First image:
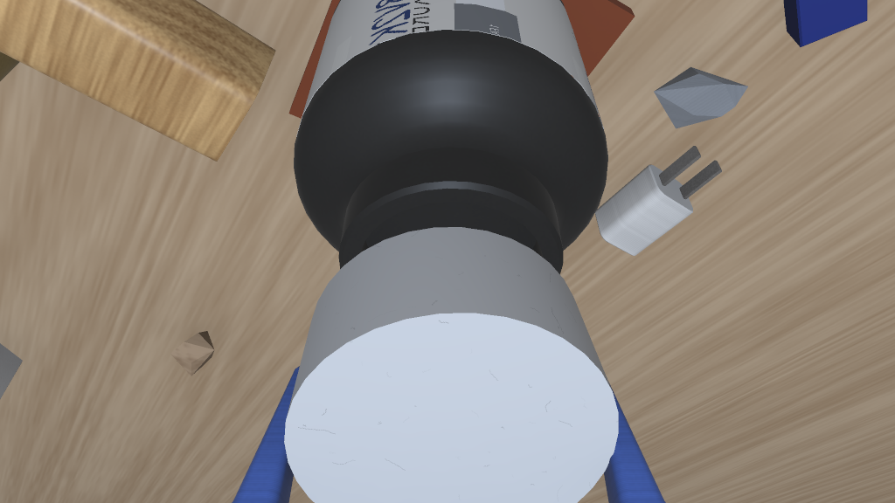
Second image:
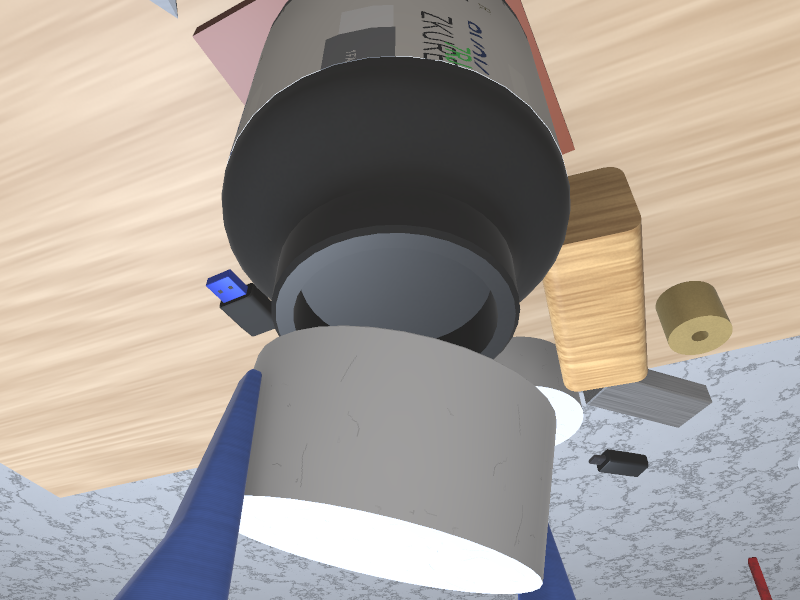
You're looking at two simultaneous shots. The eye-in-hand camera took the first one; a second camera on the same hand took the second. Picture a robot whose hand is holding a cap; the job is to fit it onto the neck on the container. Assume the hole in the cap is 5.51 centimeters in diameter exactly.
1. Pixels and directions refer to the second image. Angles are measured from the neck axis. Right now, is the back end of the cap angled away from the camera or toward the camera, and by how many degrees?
Away from the camera, 12 degrees
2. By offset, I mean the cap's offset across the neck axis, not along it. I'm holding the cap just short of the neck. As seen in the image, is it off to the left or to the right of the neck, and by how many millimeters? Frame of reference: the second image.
To the right, 2 mm
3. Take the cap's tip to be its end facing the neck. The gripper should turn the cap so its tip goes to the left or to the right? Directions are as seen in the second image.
So the tip goes to the left.
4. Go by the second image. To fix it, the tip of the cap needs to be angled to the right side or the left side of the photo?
It needs to be angled to the left side.
